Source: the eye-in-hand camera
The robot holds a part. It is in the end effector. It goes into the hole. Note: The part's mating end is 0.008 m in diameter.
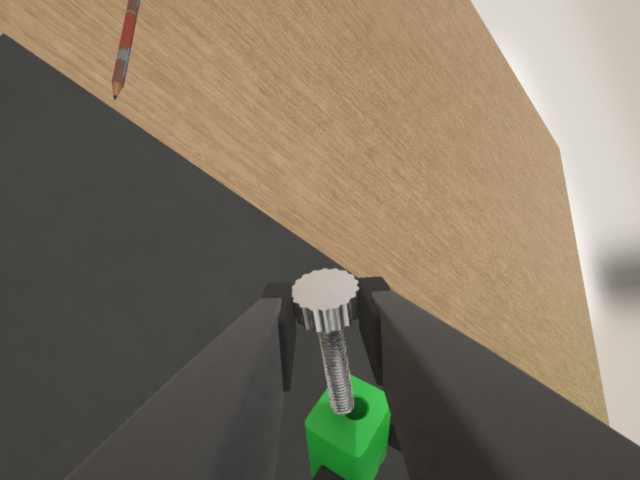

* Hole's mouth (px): (354, 407)
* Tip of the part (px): (342, 405)
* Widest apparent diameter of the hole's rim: 25 px
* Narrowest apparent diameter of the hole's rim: 23 px
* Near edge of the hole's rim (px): (355, 419)
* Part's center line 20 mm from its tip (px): (336, 363)
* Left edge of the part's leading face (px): (331, 405)
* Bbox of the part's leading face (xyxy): [331, 395, 353, 415]
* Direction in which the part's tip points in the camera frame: [0.13, 0.86, 0.50]
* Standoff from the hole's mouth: 2.6 mm
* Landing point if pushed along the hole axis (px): (342, 409)
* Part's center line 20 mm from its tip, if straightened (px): (341, 369)

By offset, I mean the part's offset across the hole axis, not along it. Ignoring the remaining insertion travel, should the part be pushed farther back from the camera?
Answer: Yes.

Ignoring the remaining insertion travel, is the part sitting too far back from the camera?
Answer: No.

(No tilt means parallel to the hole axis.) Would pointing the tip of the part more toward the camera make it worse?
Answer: Yes

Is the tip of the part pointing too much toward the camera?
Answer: Yes

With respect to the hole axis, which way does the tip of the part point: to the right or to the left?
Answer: Right

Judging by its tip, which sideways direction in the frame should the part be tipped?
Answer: Left
